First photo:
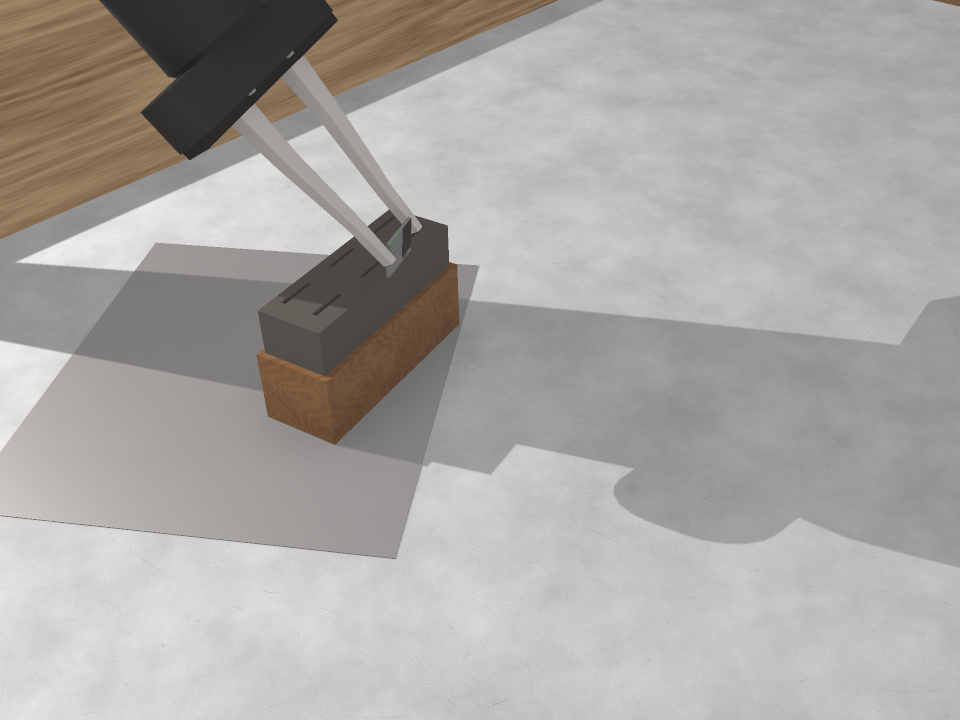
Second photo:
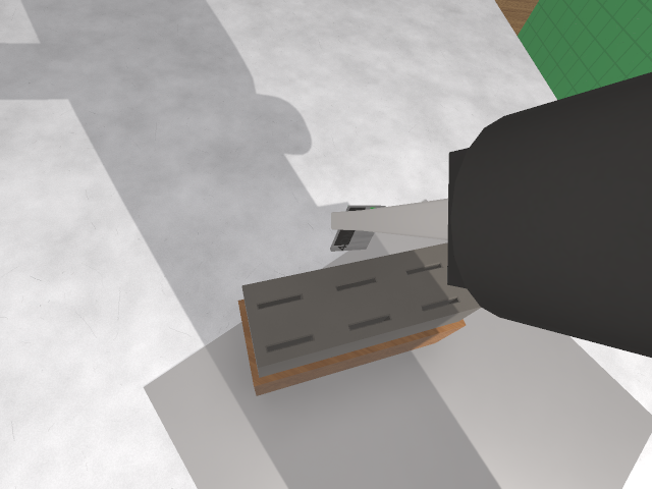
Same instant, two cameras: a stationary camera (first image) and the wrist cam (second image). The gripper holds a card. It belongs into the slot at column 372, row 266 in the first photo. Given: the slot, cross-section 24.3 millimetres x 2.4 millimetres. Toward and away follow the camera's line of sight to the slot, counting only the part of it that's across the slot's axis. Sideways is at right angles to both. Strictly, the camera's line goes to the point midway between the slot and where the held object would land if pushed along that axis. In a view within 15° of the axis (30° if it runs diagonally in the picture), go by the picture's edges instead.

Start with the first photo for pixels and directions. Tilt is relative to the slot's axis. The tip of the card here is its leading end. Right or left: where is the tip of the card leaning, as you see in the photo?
left
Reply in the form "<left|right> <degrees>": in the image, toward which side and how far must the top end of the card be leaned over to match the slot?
left 3.1
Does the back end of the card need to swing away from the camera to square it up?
Yes
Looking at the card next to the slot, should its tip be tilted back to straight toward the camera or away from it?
Its tip should be tilted back toward the camera.
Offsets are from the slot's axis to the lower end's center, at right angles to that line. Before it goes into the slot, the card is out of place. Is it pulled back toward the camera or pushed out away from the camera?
Pulled back
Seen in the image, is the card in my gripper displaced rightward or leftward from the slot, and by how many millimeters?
Rightward, 15.5 mm
